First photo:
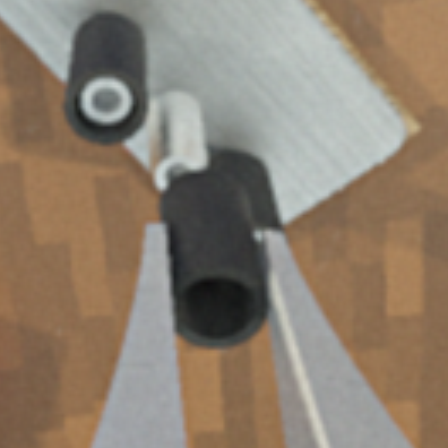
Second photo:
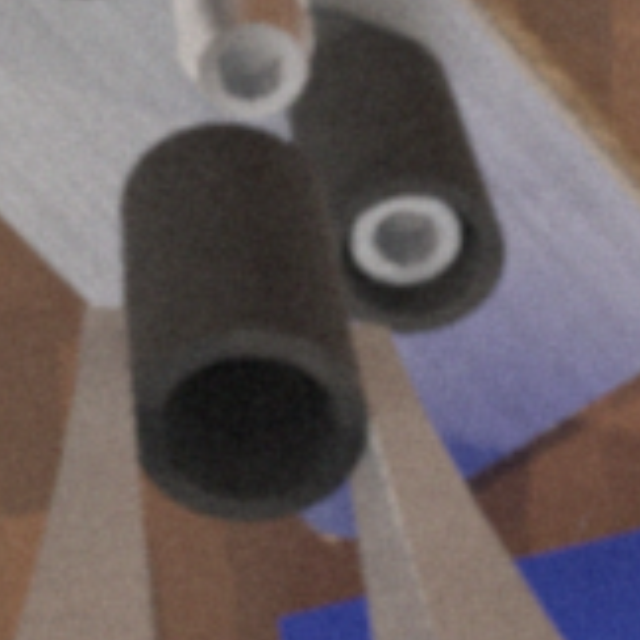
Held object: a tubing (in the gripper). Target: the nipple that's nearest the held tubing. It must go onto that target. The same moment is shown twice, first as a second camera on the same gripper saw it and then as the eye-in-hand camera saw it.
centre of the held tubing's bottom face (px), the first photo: (203, 205)
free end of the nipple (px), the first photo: (178, 176)
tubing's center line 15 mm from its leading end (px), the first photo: (209, 253)
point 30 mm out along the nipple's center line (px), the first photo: (186, 266)
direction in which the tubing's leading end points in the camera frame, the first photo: [0.06, -0.41, 0.91]
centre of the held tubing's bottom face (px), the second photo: (221, 207)
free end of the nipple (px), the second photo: (250, 71)
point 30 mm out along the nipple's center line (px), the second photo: (284, 257)
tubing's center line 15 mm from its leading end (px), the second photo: (234, 311)
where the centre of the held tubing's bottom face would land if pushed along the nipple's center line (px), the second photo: (207, 109)
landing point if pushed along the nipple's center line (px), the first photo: (197, 159)

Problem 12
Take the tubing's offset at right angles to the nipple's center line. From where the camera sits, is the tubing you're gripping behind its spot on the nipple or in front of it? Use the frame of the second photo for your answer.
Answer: Behind

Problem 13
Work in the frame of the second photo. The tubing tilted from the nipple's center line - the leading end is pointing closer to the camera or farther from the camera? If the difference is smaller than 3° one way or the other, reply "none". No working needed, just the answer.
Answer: none

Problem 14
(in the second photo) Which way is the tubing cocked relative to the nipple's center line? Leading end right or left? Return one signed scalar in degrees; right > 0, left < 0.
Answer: 0

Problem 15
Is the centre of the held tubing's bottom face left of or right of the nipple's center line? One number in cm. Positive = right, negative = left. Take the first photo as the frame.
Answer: +0.41

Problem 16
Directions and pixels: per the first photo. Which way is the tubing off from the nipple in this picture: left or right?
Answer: right

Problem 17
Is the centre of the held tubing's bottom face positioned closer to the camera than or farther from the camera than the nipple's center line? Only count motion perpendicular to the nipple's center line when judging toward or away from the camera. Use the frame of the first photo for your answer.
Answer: closer

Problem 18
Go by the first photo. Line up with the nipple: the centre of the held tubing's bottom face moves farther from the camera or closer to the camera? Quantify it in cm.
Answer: 0.34 cm farther
